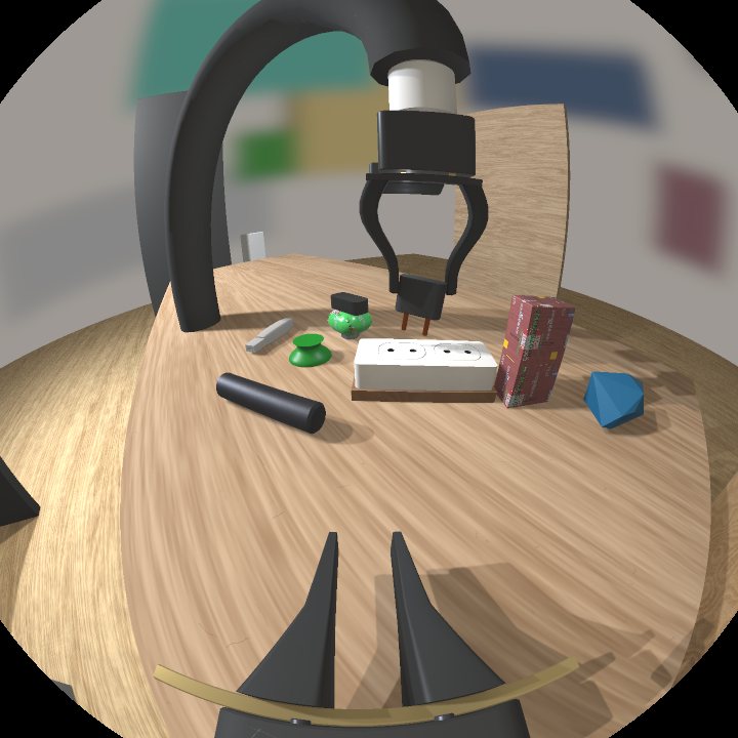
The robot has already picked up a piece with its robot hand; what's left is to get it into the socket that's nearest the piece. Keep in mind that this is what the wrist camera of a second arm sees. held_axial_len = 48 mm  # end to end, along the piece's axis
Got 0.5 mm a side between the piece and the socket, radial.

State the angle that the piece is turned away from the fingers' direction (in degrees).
8 degrees
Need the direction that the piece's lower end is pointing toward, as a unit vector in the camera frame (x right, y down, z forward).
[-0.10, 0.87, 0.48]
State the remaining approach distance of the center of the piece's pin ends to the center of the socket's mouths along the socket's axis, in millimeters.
13.0 mm
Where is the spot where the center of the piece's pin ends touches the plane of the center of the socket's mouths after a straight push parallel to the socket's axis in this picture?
[413, 346]
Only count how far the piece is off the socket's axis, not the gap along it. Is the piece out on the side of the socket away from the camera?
Yes
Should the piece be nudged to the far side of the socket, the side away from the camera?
No
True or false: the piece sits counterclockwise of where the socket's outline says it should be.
False.
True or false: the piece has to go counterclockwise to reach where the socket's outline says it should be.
True.
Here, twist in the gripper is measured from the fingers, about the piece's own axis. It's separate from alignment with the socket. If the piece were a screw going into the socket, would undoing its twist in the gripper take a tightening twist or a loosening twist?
It would take a loosening twist of 16 degrees.
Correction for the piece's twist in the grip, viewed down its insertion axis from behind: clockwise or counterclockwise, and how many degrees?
Counterclockwise 16°
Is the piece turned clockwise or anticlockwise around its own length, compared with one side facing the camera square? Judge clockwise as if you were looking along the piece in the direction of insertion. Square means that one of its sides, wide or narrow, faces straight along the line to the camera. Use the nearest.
Clockwise
